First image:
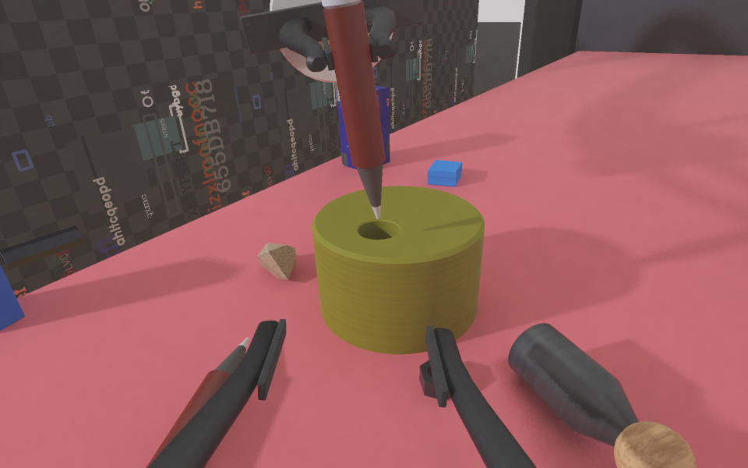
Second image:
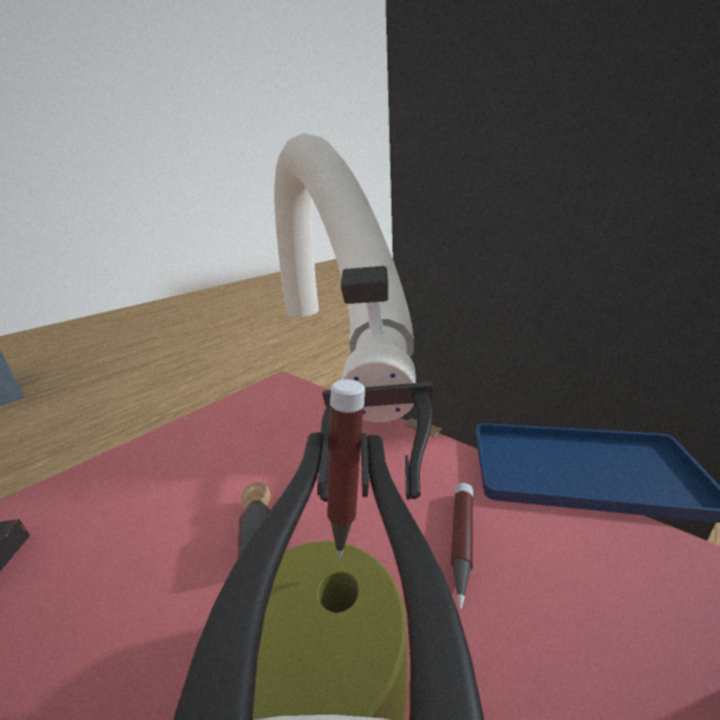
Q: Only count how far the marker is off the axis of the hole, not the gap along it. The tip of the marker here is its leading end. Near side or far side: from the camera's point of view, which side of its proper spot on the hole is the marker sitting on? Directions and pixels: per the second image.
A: Far side
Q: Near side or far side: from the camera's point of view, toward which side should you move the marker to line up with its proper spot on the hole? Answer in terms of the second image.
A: Near side
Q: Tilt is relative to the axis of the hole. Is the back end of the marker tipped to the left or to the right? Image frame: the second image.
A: right
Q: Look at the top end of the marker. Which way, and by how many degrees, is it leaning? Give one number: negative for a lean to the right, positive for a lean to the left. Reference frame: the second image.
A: -8°
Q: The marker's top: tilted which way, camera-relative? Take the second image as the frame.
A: Away from the camera.
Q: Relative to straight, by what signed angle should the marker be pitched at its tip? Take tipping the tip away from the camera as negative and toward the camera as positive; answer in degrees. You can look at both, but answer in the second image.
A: -3°
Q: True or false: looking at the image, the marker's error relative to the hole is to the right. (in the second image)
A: True
